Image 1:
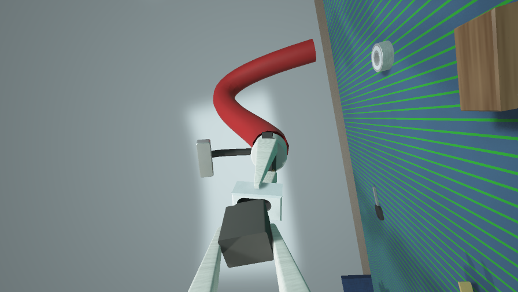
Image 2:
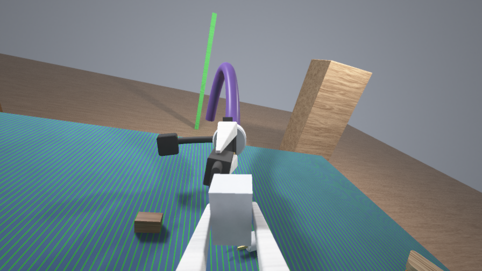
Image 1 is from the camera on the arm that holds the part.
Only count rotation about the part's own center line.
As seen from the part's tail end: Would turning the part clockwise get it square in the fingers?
Yes

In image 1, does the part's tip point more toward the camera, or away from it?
Away

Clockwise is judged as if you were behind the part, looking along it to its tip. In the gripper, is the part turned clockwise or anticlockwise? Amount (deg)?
Anticlockwise, 12°

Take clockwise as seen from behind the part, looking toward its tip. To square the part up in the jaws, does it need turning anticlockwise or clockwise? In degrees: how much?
Clockwise, 12°

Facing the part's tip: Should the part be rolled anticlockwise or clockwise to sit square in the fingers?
Anticlockwise
